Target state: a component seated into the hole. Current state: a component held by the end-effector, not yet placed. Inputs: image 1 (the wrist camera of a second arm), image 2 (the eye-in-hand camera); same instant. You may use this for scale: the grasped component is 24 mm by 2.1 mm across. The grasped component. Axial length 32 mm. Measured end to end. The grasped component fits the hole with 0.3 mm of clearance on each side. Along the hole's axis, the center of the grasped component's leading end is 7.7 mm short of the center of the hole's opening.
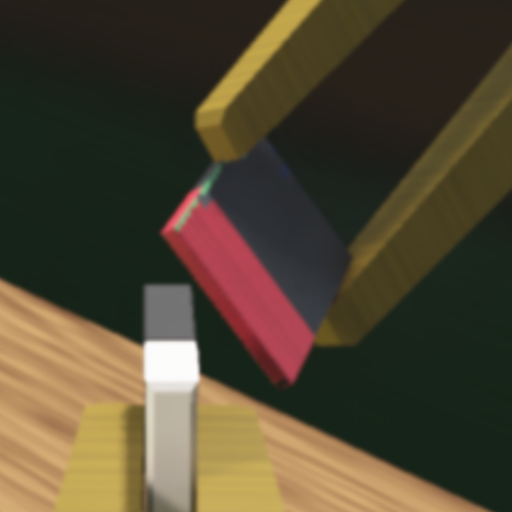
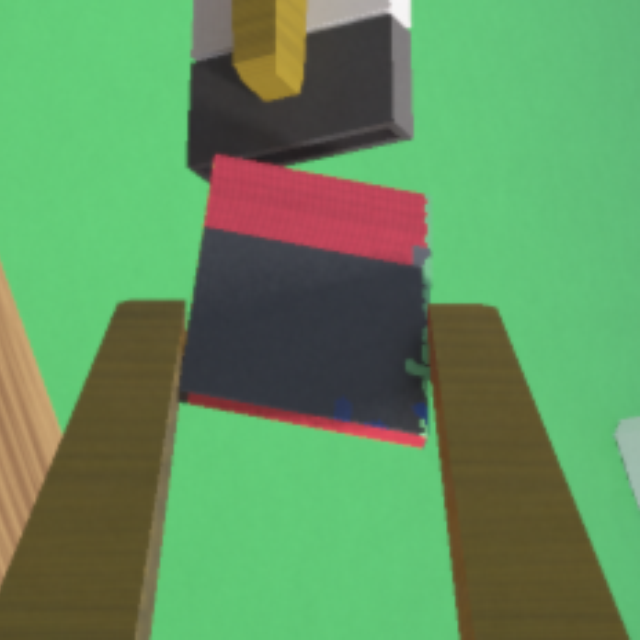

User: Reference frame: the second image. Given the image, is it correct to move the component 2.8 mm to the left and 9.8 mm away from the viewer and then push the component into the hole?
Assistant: Not yet. Swing the component's tail end 4 deg to the right and 22 deg away from the viewer, pivoting on its leading end. Twist it 38 deg anticlockwise, as seen from its tail end. Then make that move, and push it straight in.
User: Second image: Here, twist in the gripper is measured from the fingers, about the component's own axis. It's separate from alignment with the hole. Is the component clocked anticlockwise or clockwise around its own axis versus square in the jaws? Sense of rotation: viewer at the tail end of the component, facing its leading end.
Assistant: Clockwise
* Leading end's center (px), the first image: (226, 309)
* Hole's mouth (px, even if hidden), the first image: (167, 393)
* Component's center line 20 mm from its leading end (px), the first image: (273, 231)
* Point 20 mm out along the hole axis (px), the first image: (163, 318)
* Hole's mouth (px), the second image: (297, 153)
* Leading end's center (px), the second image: (322, 180)
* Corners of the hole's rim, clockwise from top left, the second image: (199, 168), (388, 127), (399, 137), (211, 177)
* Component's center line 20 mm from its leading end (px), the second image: (310, 321)
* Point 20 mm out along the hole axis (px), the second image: (296, 321)
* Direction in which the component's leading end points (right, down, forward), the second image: [0.09, -0.56, 0.82]
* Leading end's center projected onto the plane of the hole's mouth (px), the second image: (322, 116)
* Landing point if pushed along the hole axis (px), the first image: (230, 337)
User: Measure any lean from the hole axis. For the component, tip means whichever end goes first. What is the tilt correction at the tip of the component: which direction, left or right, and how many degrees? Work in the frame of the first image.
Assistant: Right, 21°
